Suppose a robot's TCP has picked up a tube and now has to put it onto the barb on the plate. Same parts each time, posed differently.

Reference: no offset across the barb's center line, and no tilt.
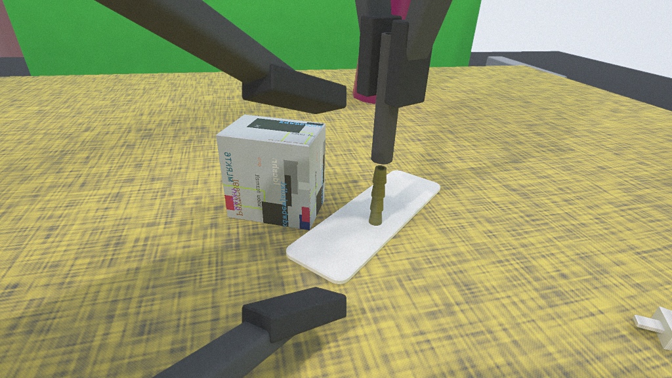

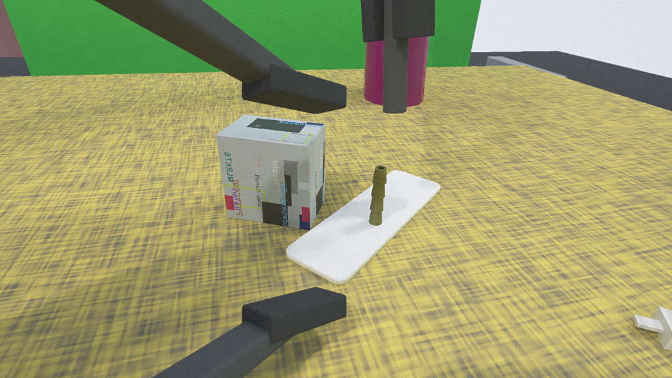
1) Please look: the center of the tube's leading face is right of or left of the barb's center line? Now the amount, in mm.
3.3 mm right

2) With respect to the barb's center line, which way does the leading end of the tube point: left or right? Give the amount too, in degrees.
5° right

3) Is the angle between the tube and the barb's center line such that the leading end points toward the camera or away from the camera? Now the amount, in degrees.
10° toward
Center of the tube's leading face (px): x=394, y=112

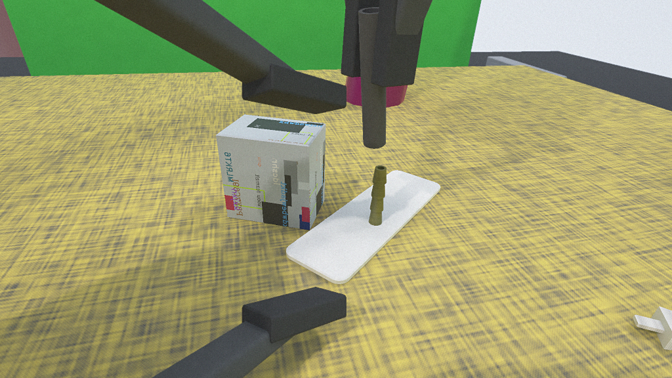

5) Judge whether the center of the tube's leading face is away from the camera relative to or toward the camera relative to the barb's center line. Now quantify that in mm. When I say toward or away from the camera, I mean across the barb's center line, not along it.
3.5 mm toward

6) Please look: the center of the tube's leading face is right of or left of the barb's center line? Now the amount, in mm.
3.8 mm left

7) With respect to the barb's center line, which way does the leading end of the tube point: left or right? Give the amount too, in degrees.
5° right

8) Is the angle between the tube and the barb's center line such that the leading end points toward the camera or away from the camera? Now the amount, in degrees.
8° away
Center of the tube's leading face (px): x=374, y=143

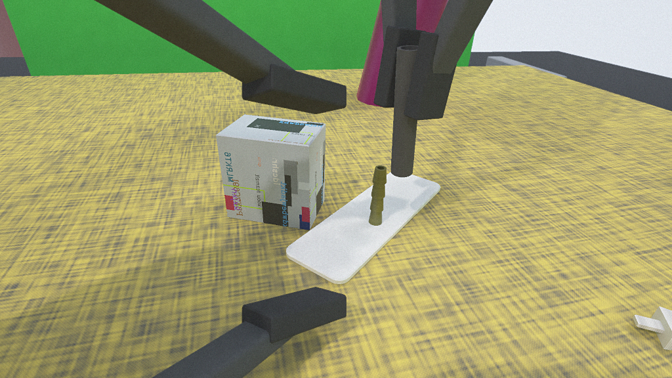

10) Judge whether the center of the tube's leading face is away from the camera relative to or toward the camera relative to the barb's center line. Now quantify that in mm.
3.0 mm toward

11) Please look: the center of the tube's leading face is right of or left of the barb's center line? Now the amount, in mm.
9.4 mm right

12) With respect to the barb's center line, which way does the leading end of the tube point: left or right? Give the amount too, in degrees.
3° right

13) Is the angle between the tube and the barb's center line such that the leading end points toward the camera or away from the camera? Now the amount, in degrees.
3° away
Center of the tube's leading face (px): x=401, y=172

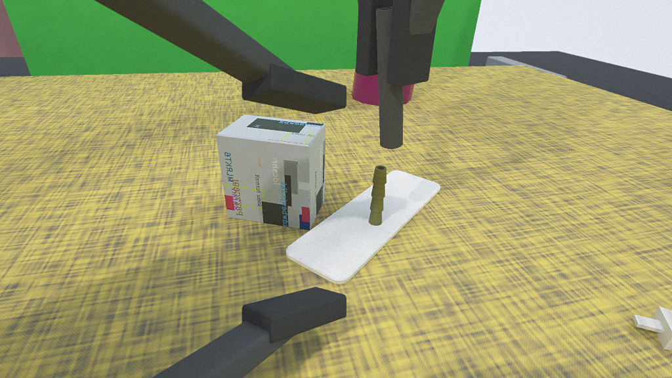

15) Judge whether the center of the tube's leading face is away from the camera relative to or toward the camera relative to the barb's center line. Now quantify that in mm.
3.5 mm toward

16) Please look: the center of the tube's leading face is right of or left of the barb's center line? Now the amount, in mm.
3.5 mm right

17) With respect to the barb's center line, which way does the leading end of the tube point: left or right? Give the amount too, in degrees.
7° right

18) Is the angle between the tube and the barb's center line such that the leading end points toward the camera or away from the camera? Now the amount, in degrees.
2° away
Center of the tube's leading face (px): x=391, y=144

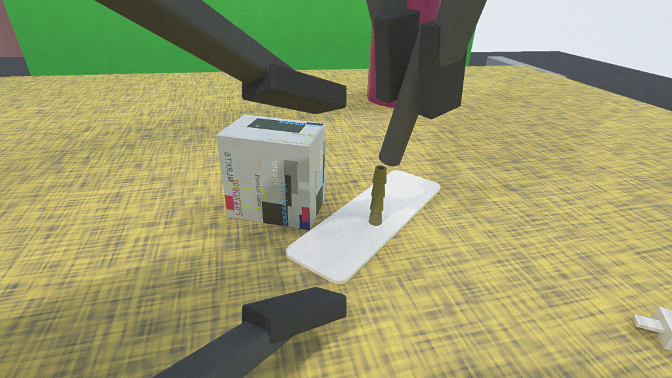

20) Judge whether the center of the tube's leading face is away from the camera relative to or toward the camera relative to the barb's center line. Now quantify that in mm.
6.3 mm toward

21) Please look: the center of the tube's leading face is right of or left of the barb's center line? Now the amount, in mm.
3.3 mm right

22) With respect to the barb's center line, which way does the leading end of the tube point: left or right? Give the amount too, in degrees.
10° left

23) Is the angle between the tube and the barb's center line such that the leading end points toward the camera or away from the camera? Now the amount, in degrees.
10° away
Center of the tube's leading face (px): x=389, y=159
